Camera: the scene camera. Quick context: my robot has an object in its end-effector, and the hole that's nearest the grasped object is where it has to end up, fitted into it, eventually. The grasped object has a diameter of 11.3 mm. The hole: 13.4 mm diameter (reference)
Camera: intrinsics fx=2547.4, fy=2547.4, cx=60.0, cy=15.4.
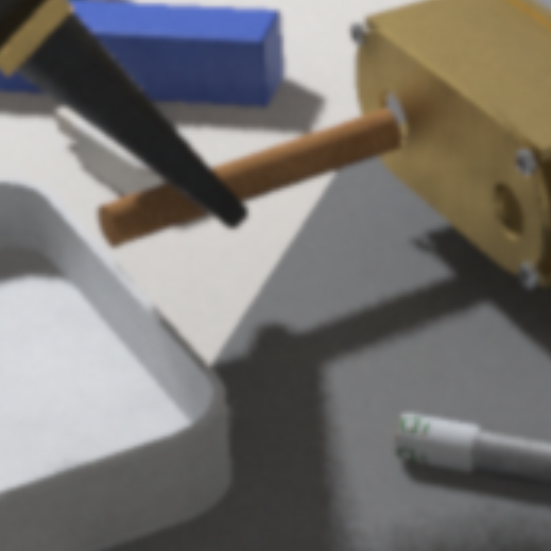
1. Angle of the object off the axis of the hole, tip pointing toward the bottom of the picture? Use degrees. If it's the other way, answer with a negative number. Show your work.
Tip at (390, 129)
50 mm back along its center line: (224, 186)
If it were straight, that would be at (219, 181)
The difference has a component of 6.2 px toward the bottom of the picture
At about 3.93 px/mm, that's 6.2 / 3.93 = 1.6 mm
Its tail end leans asin(1.6 / 50) = 2° that way, so its tip points toward the top of the picture
=> -2
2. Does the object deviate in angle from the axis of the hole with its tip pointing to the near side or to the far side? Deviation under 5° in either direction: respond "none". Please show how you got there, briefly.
If it were straight, the object would be seen about 66° from end-on
It's seen about 63° from end-on
Its tail end leans 66 - 63 = 3° to the near side, so its tip points to the far side
=> none
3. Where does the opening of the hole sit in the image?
(391, 117)
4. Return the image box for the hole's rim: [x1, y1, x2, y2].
[379, 92, 404, 142]
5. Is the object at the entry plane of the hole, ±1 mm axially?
Yes
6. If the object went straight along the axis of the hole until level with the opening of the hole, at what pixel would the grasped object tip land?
(392, 128)
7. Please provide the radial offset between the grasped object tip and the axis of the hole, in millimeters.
3.4
